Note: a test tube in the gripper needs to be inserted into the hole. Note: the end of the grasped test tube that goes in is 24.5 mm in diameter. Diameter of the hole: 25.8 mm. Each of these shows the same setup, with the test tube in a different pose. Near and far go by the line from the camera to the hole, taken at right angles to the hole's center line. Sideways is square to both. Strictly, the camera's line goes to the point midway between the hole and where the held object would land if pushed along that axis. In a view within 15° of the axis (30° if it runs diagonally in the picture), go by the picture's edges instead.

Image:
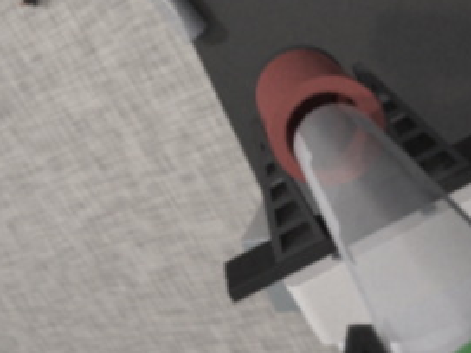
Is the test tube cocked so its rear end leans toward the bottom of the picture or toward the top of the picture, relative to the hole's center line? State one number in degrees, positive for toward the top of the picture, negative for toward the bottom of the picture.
0
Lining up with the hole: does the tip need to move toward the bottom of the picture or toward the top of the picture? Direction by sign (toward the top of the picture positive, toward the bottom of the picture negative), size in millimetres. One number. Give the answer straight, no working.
0.0
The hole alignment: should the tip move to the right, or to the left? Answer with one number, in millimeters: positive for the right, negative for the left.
0.0
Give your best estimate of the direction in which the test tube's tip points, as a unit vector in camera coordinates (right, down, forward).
[0.01, -0.23, 0.97]
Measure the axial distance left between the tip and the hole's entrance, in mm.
10.6

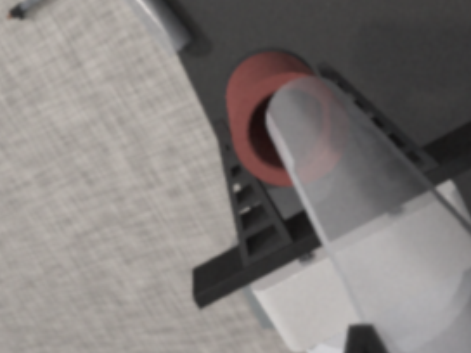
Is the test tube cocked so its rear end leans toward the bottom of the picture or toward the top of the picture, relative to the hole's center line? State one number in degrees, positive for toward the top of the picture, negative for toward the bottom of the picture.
-7
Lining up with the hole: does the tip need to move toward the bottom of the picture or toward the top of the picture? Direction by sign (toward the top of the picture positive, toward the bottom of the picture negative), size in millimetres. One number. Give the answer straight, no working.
-6.9
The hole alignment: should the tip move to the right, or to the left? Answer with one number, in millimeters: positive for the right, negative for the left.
-3.6
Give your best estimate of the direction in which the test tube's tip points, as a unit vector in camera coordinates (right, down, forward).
[-0.07, -0.32, 0.95]
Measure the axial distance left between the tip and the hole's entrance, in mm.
8.4

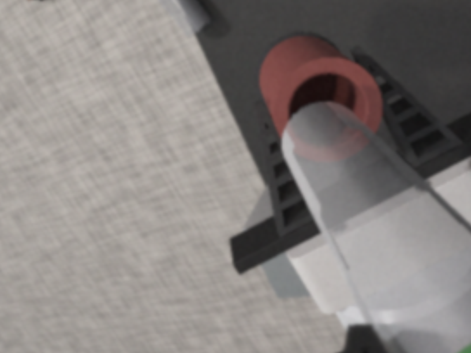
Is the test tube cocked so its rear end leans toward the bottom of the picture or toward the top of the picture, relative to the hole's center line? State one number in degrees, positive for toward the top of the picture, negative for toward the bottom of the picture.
0
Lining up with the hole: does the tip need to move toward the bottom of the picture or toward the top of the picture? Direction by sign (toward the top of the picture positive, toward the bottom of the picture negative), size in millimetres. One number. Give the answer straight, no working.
3.0
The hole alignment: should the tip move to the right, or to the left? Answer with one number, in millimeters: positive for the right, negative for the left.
6.3
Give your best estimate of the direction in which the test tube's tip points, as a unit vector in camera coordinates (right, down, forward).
[-0.03, -0.24, 0.97]
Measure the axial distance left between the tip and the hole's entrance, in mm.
24.0

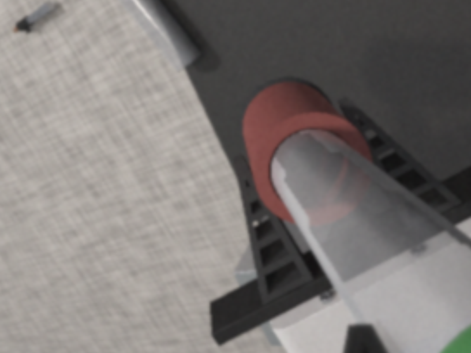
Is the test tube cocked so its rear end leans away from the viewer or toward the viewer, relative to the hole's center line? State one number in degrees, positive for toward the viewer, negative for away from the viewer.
1
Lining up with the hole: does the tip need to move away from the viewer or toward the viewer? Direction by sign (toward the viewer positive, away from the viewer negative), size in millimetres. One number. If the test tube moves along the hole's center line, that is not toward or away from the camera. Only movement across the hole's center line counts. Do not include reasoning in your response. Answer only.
-1.9
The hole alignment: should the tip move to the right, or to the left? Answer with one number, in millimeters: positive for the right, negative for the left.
0.2
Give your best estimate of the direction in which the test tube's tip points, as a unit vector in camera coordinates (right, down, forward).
[-0.05, -0.15, 0.99]
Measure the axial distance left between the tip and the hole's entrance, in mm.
3.1

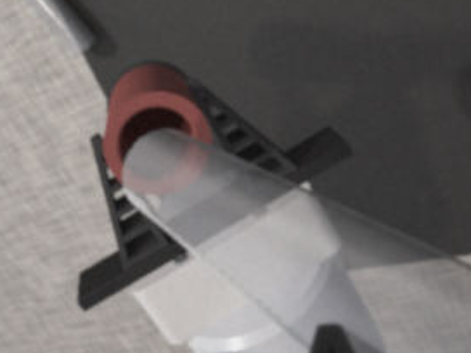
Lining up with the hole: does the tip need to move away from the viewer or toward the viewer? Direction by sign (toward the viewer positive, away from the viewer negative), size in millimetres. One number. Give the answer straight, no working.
-2.2
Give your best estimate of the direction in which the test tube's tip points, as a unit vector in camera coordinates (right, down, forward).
[-0.47, -0.16, 0.87]
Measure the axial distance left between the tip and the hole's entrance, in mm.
32.8

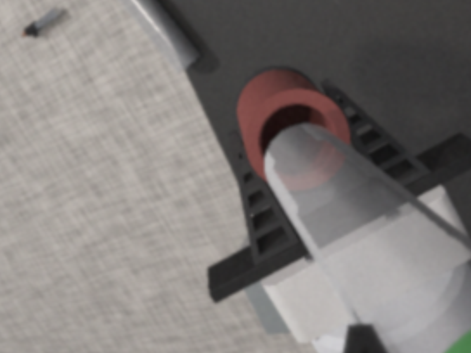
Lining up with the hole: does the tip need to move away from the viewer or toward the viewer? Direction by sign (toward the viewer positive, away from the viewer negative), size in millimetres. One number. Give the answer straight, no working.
-1.4
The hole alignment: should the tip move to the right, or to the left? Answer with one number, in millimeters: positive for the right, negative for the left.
1.8
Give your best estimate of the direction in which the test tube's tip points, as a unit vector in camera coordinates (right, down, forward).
[-0.07, -0.17, 0.98]
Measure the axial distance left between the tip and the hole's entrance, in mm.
29.1

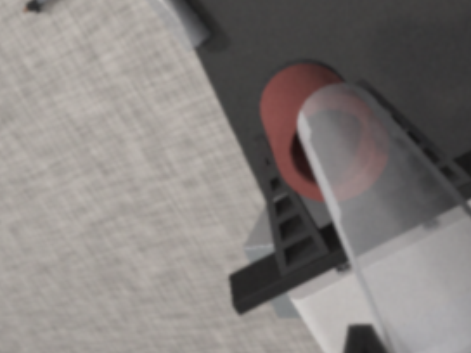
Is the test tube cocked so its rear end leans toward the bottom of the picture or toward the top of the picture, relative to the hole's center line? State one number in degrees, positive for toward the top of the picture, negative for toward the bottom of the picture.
-4
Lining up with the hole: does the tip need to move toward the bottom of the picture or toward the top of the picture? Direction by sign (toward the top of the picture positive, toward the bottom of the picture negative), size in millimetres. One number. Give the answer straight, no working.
-12.4
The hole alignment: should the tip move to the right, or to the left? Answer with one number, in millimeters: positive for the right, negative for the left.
1.2
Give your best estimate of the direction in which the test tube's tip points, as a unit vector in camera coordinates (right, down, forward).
[0.01, -0.30, 0.95]
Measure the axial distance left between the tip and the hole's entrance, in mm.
12.2
